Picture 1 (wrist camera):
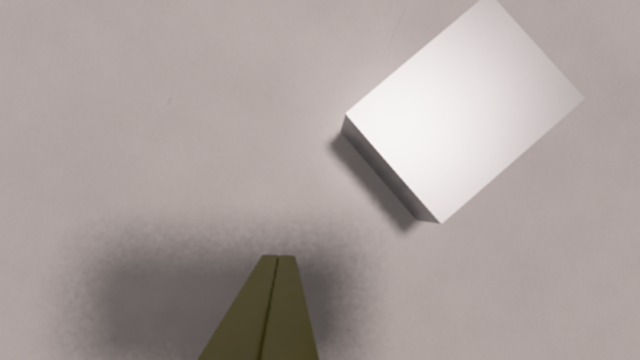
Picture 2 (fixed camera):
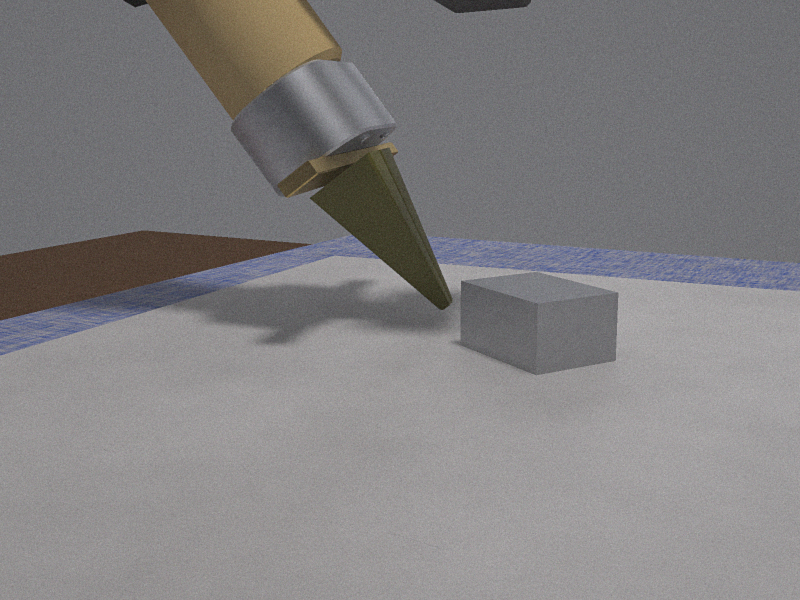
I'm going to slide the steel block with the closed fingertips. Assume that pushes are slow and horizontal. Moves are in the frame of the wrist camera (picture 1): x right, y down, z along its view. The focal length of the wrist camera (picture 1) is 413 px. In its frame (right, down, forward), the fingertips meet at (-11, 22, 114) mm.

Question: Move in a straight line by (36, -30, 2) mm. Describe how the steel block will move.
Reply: It slides along with almost no turn.
